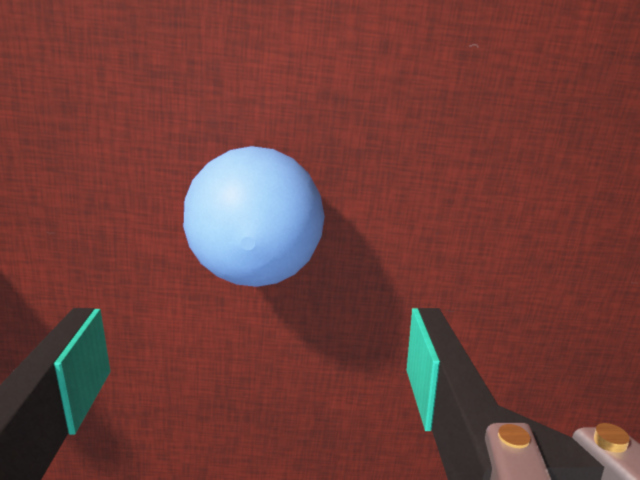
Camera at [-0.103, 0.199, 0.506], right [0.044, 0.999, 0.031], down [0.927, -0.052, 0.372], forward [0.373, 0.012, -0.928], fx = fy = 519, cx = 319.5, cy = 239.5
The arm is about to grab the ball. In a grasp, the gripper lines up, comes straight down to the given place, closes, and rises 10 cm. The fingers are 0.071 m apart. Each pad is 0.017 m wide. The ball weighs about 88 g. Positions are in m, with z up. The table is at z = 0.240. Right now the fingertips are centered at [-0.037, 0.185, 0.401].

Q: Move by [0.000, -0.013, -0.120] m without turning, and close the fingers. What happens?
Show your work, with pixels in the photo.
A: Open fingertips: [172, 193] and [330, 194]
Their height above the table: 0.041 m
Way in: clear.
The fingers overlap it by 0.024 m from their tips.
Width at the pads: 0.061 m
Once gripped, the pads press on it about 15° from head-on.
Weight: about 88 g
Center of mass: [254, 217], 0.014 m horizontally from the middle of where it's gripped
The pads can hold that.
Answer: It's held firmly, and lifts cleanly.

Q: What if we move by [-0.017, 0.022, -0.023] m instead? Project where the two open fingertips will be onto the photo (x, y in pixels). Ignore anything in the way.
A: [210, 232] and [477, 233]

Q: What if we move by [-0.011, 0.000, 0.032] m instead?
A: [25, 388] and [445, 385]
